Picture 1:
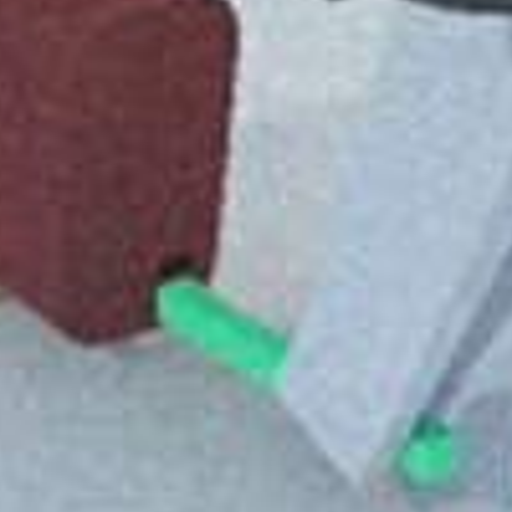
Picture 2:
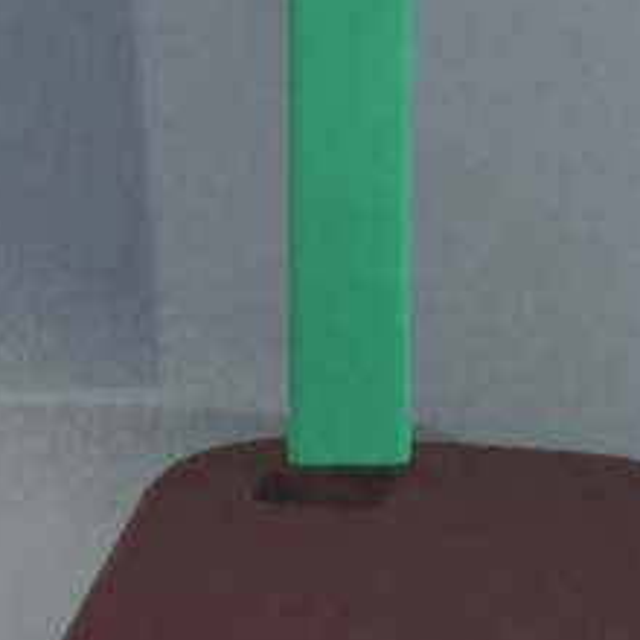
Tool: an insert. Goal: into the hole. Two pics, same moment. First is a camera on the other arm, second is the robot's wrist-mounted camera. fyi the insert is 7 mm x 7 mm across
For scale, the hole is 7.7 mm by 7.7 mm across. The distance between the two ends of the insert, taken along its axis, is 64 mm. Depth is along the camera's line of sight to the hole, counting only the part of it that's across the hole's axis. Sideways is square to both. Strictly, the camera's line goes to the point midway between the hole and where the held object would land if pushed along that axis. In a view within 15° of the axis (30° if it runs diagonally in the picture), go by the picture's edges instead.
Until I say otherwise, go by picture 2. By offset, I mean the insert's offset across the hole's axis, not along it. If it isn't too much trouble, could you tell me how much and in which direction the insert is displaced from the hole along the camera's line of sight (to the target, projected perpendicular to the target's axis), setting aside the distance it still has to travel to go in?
3.5 mm away from the camera
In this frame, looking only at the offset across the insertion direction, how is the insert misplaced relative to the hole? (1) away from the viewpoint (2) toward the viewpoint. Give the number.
1
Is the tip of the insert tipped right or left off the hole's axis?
right
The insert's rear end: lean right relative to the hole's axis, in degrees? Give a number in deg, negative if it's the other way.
-2.2
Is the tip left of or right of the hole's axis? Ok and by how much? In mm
right, 1.4 mm
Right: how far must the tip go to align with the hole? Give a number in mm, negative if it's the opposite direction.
-1.4
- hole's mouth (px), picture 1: [175, 276]
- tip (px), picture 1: [173, 299]
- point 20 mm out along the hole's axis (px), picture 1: [246, 325]
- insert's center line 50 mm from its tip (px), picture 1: [375, 418]
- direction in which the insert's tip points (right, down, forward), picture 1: [-0.55, -0.33, 0.77]
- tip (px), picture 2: [349, 443]
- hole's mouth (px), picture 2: [322, 485]
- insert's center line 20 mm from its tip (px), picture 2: [349, 109]
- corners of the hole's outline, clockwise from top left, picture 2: [264, 460], [395, 469], [383, 510], [247, 501]
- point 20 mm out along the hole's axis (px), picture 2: [336, 142]
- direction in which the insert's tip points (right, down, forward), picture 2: [0.00, 0.99, 0.15]
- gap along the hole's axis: 1.5 mm
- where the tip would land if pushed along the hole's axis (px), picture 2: [348, 467]
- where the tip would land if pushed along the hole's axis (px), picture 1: [168, 295]
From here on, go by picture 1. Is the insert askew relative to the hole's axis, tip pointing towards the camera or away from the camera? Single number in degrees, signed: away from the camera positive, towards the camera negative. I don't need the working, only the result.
0.0
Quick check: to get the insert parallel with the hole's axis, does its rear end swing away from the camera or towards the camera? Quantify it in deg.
0.0°
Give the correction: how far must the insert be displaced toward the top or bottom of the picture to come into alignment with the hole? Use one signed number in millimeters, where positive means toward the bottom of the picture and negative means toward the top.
-3.5 mm
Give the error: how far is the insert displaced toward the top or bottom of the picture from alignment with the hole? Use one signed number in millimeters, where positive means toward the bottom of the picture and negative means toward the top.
+3.5 mm
